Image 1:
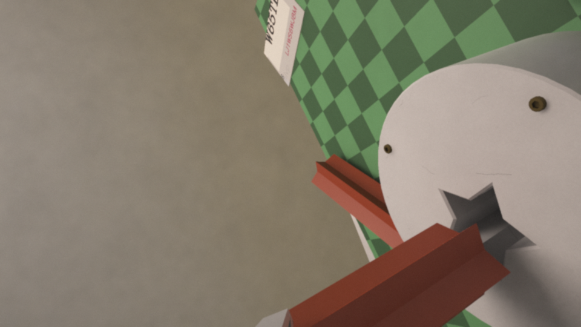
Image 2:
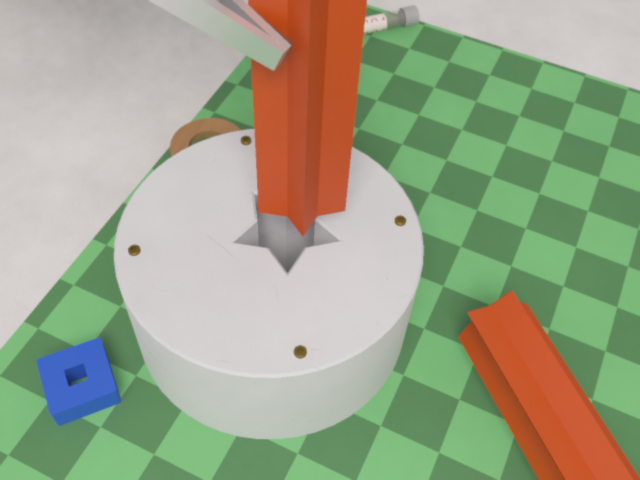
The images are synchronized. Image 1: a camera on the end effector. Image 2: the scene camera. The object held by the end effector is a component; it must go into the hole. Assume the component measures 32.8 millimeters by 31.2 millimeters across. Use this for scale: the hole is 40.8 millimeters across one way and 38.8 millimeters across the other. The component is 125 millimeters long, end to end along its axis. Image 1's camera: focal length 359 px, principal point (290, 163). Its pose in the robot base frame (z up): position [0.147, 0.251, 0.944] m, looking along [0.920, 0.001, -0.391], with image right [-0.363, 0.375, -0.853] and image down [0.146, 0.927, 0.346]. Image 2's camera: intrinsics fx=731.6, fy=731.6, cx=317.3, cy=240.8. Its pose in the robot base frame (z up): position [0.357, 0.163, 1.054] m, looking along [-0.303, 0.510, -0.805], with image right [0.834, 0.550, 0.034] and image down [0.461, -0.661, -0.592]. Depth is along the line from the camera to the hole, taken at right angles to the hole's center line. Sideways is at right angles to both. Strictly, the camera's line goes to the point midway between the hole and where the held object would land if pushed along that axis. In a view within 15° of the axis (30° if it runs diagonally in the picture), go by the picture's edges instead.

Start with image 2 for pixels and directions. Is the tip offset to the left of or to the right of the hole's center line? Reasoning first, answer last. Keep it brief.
Tip at (301, 201), hole at (286, 226)
Gap along the axis ≈ 8.6 mm
Pushed straight in, it lands at (301, 215)
Its miss has a component of 14.5 px to the right
Scale that way ≈ 2.57 px/mm
Offset = 14.5 / 2.57 = 5.6 mm
Answer: right

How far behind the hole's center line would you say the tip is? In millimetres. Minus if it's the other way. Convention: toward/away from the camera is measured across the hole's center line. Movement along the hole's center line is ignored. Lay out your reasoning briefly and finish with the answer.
Image 2: tip at (301, 201), hole at (286, 226)
Image 1: tip at (469, 254), hole at (480, 228)
Let g be the gap along the axis, d the offset away from image 2's camera, and s the offset to the right in image 2
s ≈ 5.6 mm
In image 2 it looks 9.3 mm out along the axis: 0.61 g + 0.79 d - 0.01 s = 9.3
In image 1 it looks 9.6 mm out along the axis: 0.73 g - 0.1 d + 0.67 s = 9.6
Solving: g = 8.7 mm, d = 5.1 mm
Answer: 5.1

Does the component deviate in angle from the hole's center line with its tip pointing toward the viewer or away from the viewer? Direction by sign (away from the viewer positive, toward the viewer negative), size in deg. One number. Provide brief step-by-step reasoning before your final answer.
If it were straight, the component would be seen about 39° from end-on
It's seen about 39° from end-on
Its back end leans 39 - 39 = 0°
Answer: 0

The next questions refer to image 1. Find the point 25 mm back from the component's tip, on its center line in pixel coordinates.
(425, 283)

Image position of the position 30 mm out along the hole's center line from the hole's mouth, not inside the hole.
(428, 261)

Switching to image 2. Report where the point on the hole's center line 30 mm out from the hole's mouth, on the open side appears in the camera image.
(286, 174)

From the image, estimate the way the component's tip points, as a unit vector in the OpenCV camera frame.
[-0.03, 0.59, 0.81]

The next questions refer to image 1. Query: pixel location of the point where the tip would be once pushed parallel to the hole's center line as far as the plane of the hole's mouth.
(483, 244)

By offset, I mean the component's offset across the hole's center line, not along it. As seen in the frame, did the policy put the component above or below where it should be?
Below
